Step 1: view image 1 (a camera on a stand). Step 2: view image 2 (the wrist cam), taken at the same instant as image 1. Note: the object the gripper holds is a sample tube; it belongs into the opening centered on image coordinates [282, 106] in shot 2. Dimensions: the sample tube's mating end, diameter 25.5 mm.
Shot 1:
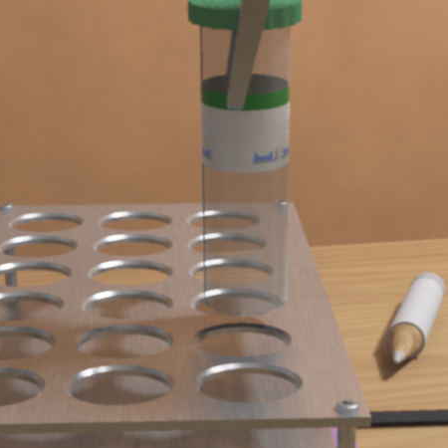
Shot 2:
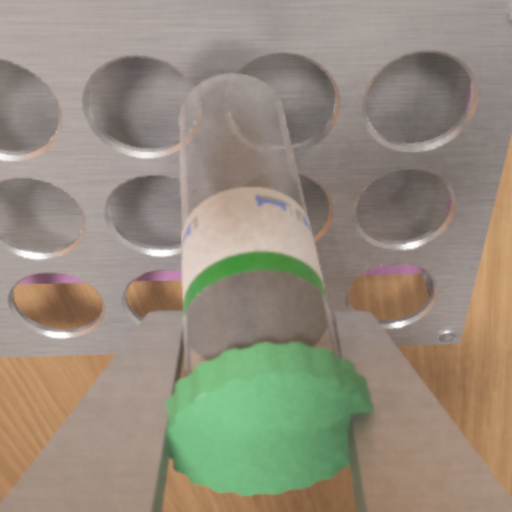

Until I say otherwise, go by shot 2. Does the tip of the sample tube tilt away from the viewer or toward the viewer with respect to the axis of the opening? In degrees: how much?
Toward, 0.4°
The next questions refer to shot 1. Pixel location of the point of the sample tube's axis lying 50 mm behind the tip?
(245, 142)
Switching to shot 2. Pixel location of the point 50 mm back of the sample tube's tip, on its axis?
(249, 256)
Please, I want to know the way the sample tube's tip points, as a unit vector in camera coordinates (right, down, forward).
[-0.12, -0.64, 0.76]
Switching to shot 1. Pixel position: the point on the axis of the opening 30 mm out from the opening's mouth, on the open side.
(242, 242)
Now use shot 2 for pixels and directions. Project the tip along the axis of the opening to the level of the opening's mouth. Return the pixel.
(232, 102)
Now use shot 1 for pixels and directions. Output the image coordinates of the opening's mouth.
(241, 338)
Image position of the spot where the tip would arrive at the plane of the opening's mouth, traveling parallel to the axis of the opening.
(245, 325)
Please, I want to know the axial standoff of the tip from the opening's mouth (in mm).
8 mm
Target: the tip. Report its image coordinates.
(245, 301)
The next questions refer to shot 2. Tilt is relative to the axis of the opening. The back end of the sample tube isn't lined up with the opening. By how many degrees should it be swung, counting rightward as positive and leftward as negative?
-4.4°
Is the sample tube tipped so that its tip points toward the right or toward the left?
Its tip points toward the left.
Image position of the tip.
(231, 118)
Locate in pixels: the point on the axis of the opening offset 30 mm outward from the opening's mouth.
(287, 176)
